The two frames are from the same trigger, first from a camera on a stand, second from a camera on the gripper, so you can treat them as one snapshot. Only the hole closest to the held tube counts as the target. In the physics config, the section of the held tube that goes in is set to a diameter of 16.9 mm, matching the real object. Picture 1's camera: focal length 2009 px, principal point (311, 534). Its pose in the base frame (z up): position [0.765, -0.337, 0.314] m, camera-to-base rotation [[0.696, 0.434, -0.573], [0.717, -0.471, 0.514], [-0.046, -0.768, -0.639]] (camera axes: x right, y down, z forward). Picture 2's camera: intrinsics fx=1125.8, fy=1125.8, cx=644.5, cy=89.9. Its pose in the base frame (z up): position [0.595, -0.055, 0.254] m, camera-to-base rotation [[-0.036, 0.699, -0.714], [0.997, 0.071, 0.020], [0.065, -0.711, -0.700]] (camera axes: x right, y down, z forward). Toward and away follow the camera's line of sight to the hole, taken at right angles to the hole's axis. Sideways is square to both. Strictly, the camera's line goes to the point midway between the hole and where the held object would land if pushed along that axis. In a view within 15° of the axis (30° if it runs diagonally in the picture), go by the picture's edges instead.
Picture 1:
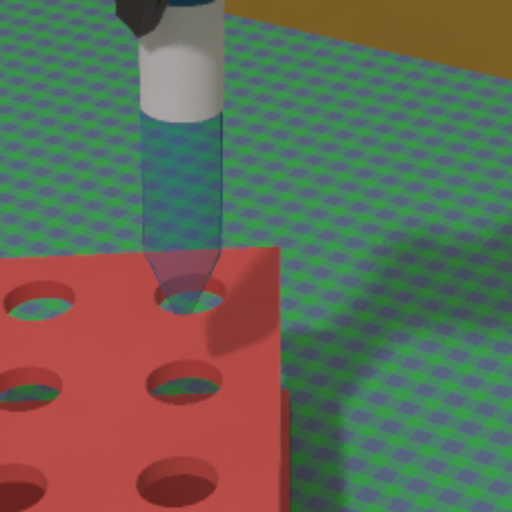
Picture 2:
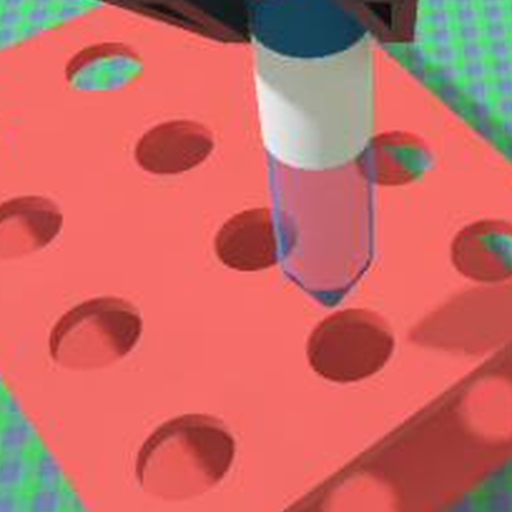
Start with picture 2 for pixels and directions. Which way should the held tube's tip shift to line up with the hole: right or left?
Right

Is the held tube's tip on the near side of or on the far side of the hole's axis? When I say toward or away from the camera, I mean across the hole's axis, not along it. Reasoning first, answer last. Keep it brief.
Picture 2: leading end at (329, 297), hole at (350, 344)
Picture 1: leading end at (182, 311), hole at (184, 381)
Let g be the gap along the axis, d the offset away from picture 2's camera, and s the offset to the right in picture 2
s ≈ -2.0 mm
In picture 2 it looks 9.5 mm out along the axis: 0.56 g + 0.83 d + 0.01 s = 9.5
In picture 1 it looks 15.3 mm out along the axis: 0.82 g + 0.28 d + 0.5 s = 15.3
Solving: g = 20.7 mm, d = -2.5 mm
Answer: Near side

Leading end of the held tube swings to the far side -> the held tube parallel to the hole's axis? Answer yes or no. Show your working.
If it were straight, the held tube would be seen about 36° from end-on
It's seen about 34° from end-on
Its back end leans 36 - 34 = 2° to the near side, so its leading end points to the far side
Answer: No
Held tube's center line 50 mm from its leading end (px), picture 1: (181, 98)
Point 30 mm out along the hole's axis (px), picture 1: (172, 269)
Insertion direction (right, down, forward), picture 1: [0.05, 0.77, 0.64]
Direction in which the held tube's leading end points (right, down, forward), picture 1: [-0.03, 0.80, 0.60]
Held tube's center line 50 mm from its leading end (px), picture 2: (317, 123)
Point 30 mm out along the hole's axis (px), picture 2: (331, 255)
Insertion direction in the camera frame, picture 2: [-0.06, 0.71, 0.70]
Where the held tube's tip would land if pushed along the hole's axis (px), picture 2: (343, 357)
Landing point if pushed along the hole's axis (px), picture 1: (190, 388)
